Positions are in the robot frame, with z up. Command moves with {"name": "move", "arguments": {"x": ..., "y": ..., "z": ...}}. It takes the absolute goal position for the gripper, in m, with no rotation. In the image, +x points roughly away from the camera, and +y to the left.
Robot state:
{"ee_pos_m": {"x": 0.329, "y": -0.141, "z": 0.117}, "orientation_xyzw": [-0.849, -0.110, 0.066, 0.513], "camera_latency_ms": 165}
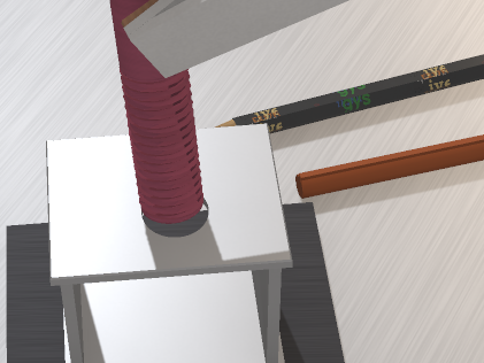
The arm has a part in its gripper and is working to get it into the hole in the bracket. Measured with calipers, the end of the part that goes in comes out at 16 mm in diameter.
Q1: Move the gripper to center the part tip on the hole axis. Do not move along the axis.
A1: {"name": "move", "arguments": {"x": 0.330, "y": -0.142, "z": 0.117}}
